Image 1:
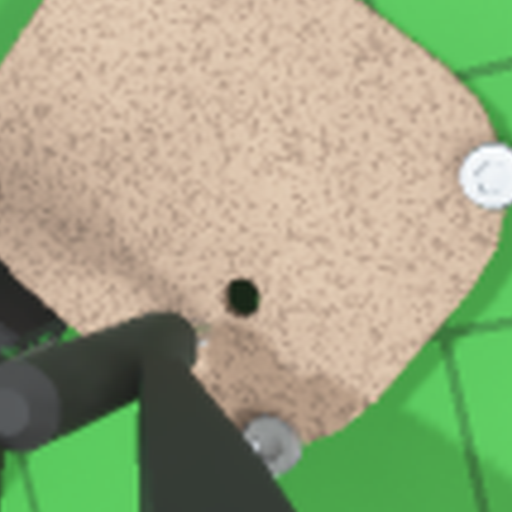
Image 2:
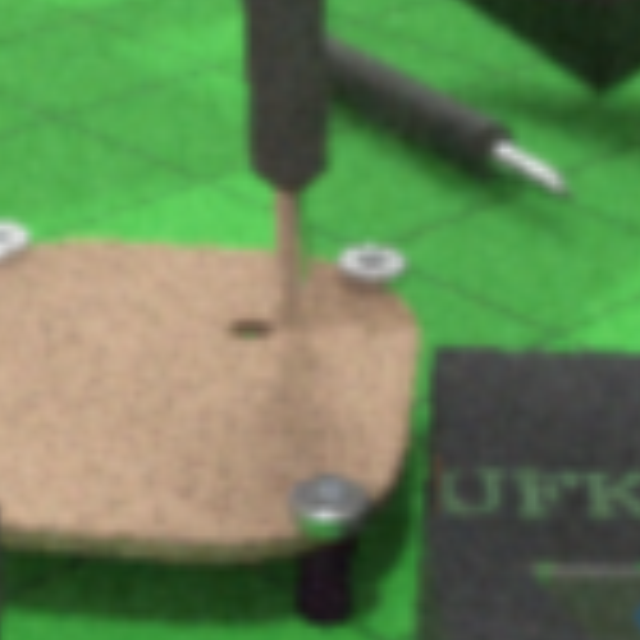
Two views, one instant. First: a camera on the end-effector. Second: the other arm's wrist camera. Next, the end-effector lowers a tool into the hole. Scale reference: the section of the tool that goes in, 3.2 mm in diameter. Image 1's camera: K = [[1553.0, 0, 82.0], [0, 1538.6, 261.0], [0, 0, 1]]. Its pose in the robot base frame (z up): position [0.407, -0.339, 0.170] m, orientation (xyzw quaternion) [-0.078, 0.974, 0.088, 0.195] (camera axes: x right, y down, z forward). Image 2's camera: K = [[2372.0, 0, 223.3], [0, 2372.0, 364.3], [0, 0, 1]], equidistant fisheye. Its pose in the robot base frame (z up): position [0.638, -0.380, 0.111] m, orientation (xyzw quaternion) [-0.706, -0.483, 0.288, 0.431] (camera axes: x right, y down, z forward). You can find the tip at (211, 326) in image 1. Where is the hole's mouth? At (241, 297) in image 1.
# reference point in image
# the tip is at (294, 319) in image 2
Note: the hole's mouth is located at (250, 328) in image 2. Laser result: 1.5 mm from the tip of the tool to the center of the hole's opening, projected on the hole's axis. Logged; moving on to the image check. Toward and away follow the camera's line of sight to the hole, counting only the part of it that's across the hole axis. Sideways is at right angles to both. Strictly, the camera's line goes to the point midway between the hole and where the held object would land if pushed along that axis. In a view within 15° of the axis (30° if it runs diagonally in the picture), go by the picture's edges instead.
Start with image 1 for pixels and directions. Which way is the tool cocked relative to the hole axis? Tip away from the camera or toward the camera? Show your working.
If it were straight, the tool would be seen about 21° from end-on
It's seen about 19° from end-on
Its tail end leans 21 - 19 = 2° toward the camera, so its tip points away from the camera
So: Away

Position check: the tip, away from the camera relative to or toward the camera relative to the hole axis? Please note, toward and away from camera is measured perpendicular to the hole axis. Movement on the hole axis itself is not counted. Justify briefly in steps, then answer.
Image 1: tip at (211, 326), hole at (241, 297)
Image 2: tip at (294, 319), hole at (250, 328)
Let g be the gap along the axis, d the offset away from image 1's camera, and s the offset downward in image 1
s ≈ 1.2 mm
In image 1 it looks 4.4 mm out along the axis: 0.34 g + 0.94 d - 0.01 s = 4.4
In image 2 it looks 1.0 mm out along the axis: 0.89 g - 0.21 d + 0.4 s = 1.0
Solving: g = 1.6 mm, d = 4.1 mm
So: Away
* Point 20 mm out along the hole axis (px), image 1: (179, 331)
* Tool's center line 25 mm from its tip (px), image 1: (131, 360)
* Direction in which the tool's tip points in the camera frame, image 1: [0.38, -0.09, 0.92]
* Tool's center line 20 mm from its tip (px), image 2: (287, 123)
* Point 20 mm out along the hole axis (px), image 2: (253, 133)
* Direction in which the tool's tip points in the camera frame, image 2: [0.05, 0.88, 0.47]
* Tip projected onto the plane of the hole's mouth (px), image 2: (294, 333)
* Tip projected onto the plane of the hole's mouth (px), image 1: (215, 324)
